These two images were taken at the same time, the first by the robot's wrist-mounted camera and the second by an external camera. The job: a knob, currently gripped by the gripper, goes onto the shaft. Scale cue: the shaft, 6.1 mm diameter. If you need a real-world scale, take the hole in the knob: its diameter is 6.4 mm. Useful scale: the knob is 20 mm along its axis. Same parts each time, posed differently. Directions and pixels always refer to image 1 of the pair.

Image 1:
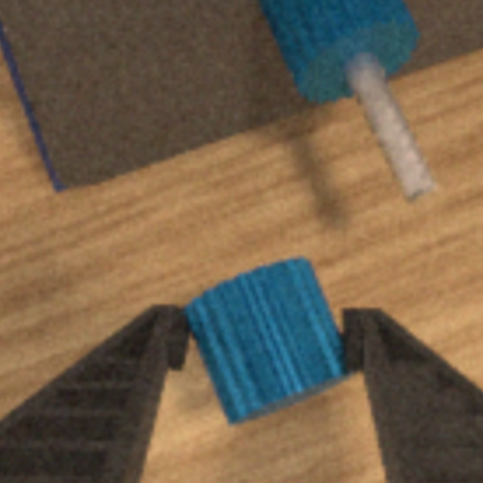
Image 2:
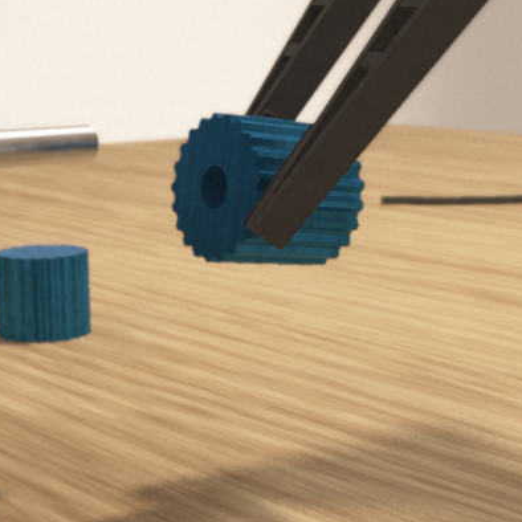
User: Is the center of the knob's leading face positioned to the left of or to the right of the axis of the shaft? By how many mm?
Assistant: left, 32 mm
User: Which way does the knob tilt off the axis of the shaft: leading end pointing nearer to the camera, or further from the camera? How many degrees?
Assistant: nearer, 7.9 degrees
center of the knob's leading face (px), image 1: [246, 286]
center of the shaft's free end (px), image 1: [424, 198]
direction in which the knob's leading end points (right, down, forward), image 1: [-0.38, -0.92, 0.13]

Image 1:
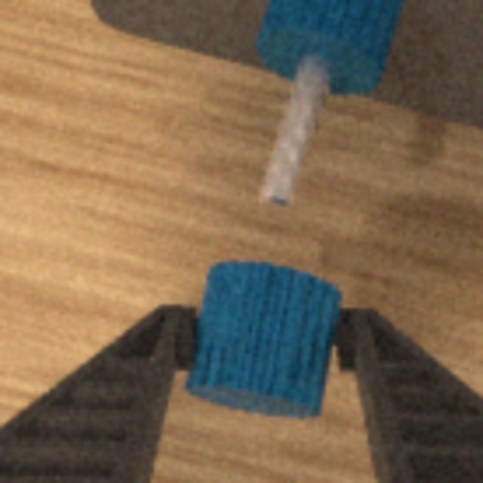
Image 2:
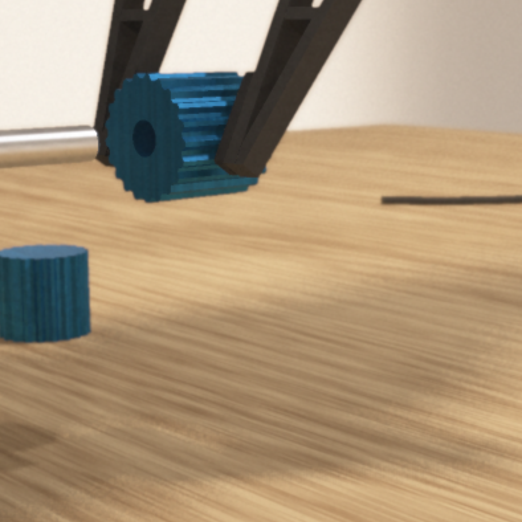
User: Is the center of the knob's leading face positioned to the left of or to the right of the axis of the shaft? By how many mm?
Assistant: right, 4 mm
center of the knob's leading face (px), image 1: [275, 283]
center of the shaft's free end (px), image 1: [274, 207]
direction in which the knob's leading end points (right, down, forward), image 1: [0.19, -0.96, 0.20]

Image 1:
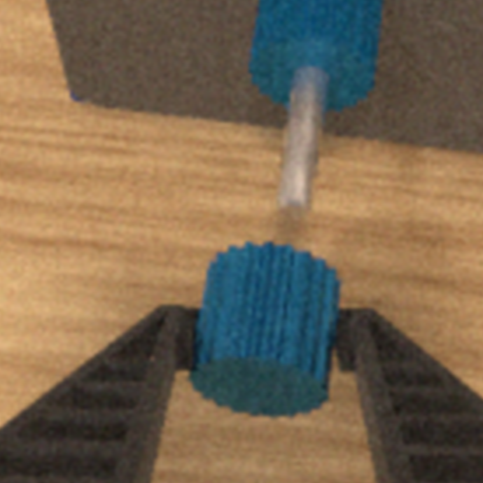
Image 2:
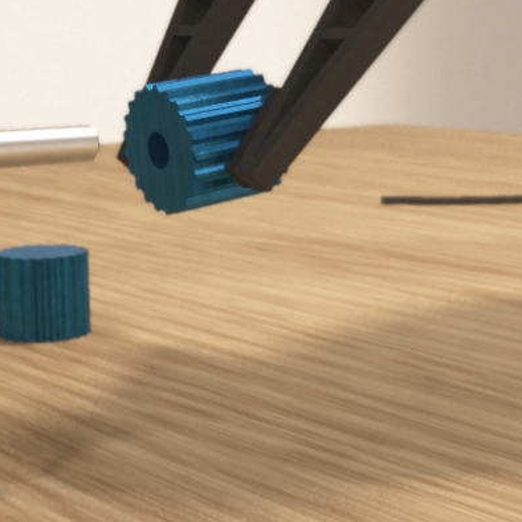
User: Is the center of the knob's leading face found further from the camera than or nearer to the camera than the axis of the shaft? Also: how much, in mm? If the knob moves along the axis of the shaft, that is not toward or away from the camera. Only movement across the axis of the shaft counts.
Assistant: further, 2 mm
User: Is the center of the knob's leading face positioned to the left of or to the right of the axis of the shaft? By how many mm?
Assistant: left, 2 mm
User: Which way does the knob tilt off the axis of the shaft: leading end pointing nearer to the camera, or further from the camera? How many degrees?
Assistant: further, 6.4 degrees
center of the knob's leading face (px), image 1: [274, 279]
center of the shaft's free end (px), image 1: [292, 212]
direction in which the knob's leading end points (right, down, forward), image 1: [0.13, -0.88, 0.45]
